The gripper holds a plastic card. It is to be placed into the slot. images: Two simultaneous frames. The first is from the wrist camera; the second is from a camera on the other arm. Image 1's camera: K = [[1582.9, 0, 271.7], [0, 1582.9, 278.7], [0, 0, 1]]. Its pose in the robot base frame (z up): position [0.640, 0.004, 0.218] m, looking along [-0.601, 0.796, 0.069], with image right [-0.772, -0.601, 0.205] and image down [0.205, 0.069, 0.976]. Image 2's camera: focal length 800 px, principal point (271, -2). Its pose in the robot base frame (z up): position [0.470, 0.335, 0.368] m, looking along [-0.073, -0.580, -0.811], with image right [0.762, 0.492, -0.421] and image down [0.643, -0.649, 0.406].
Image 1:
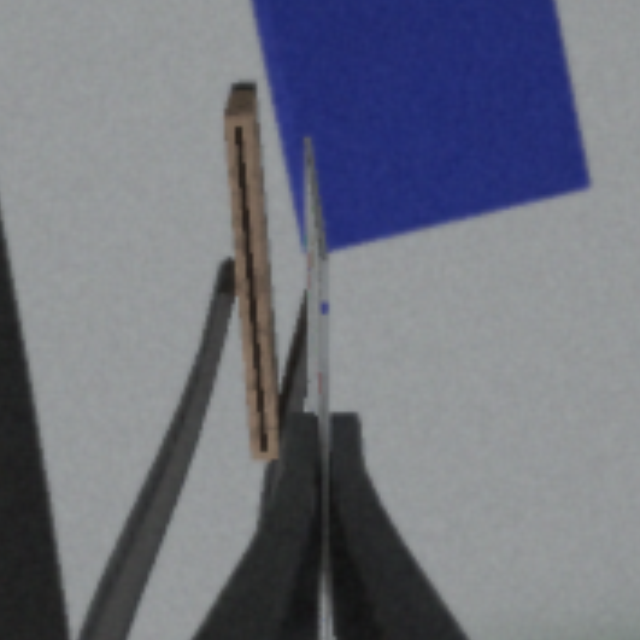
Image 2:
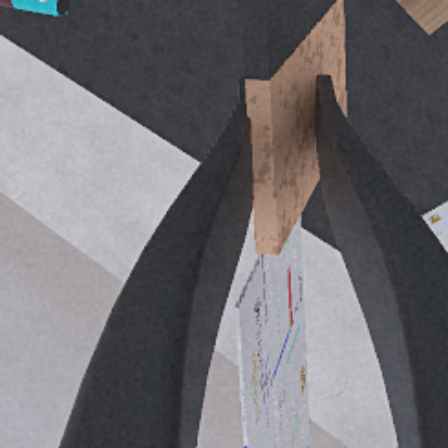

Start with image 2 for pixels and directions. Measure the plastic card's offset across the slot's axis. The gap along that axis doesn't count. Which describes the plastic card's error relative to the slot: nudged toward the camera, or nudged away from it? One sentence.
It's nudged away from the camera.
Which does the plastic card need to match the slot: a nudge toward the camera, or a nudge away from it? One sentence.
It needs a nudge toward the camera.
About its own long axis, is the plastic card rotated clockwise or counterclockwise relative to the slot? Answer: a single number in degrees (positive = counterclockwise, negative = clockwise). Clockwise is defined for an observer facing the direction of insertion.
-3
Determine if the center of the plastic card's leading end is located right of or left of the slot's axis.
left
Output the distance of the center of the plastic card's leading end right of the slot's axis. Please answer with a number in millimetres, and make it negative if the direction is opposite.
-9
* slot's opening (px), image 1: (251, 292)
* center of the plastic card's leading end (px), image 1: (309, 311)
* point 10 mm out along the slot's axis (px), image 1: (250, 307)
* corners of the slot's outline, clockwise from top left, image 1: (235, 133), (242, 132), (267, 445), (260, 445)
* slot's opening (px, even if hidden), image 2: (307, 182)
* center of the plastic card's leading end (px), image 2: (270, 232)
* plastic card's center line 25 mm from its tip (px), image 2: (276, 325)
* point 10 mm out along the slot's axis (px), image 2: (309, 222)
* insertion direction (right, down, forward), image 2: [-0.05, -0.96, -0.27]
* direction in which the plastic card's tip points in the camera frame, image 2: [-0.05, -0.96, -0.27]
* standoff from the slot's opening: 14 mm
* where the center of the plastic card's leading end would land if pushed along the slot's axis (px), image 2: (268, 178)
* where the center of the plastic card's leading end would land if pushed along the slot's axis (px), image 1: (307, 291)
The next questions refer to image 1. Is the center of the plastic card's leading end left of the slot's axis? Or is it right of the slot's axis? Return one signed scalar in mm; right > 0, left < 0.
9
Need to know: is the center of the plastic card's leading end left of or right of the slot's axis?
right
